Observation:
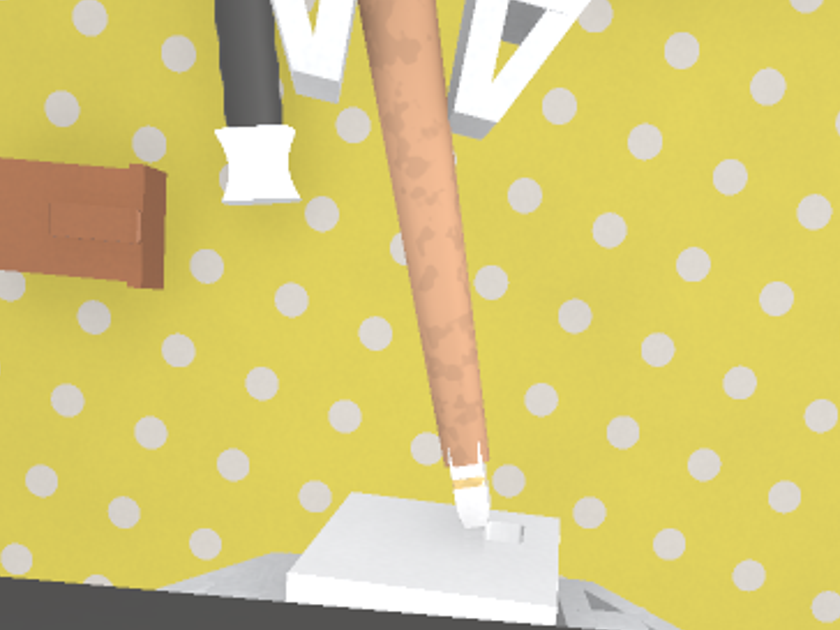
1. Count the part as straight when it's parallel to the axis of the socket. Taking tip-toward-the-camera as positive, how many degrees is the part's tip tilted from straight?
8 degrees
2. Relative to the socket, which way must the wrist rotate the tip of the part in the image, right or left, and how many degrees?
Left, 15 degrees
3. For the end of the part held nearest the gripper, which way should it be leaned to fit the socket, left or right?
right
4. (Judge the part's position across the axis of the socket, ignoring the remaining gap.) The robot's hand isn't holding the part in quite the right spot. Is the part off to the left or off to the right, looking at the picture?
It's off to the left.
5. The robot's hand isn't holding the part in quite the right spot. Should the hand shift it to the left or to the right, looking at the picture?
It should shift it to the right.
